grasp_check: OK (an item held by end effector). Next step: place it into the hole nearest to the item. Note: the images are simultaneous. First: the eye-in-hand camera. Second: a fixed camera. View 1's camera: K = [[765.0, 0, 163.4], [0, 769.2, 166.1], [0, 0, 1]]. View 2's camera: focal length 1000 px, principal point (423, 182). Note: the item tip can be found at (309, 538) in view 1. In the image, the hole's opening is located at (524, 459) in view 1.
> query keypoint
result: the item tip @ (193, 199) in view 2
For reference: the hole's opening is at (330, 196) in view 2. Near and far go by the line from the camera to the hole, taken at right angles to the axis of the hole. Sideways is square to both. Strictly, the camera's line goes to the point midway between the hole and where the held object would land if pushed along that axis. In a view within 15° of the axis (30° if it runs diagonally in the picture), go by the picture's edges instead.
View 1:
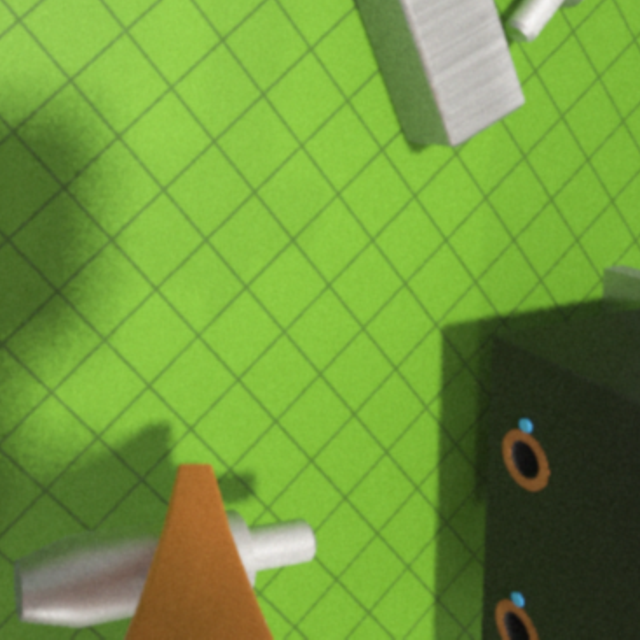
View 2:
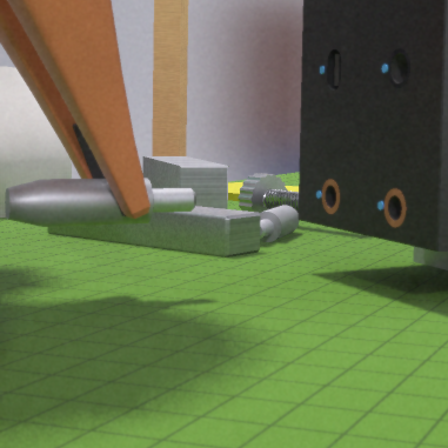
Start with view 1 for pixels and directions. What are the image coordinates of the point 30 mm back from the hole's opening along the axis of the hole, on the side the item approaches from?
(361, 500)

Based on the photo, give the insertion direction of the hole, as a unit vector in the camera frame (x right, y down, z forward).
[0.94, -0.07, 0.33]

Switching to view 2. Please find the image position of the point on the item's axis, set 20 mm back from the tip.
(106, 201)

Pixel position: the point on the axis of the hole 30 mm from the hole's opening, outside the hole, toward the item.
(223, 199)

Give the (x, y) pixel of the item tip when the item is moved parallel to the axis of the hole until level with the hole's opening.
(337, 195)

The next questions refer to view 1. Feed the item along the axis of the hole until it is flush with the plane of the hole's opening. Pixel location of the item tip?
(526, 480)

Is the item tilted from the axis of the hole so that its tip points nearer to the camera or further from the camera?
Further

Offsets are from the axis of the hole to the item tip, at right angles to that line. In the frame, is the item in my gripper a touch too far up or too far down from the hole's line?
down

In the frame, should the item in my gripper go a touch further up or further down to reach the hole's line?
up

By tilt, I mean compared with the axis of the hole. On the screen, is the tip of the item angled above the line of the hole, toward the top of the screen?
No

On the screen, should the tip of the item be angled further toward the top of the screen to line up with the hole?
Yes
